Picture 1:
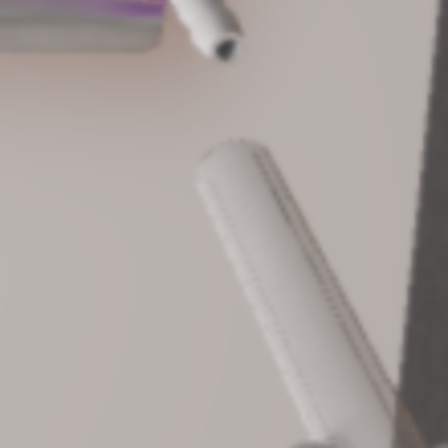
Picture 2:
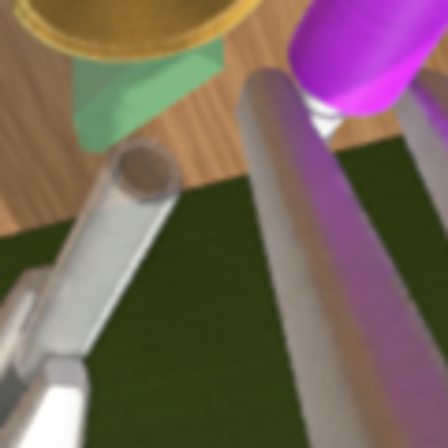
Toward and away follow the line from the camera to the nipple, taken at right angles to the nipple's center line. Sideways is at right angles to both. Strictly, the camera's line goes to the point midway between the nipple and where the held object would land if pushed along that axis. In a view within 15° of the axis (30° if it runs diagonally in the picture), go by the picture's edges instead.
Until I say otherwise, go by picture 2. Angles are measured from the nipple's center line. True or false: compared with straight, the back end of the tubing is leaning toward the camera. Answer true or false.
true
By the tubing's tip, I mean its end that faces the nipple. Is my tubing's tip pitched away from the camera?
Yes.
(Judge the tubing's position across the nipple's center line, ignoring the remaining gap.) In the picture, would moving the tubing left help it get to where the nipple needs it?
No
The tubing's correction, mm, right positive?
10 mm
